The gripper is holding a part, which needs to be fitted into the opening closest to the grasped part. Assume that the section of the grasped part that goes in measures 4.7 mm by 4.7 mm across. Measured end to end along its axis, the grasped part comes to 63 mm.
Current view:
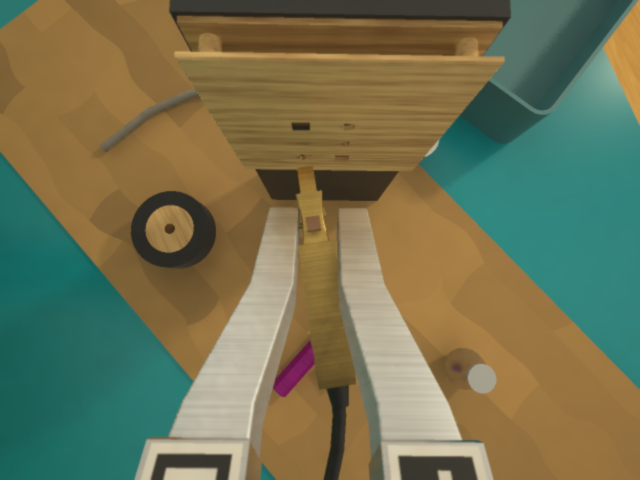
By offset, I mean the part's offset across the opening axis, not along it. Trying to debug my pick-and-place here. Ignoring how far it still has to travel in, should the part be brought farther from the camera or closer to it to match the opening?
Closer
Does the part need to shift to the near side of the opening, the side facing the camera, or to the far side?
near
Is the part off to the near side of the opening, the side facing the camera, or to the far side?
far
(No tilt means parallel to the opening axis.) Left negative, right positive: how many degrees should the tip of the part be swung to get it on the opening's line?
9.2°
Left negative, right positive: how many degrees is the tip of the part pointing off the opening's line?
-9.2°
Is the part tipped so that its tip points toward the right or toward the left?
Its tip points toward the left.
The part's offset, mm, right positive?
1.5 mm
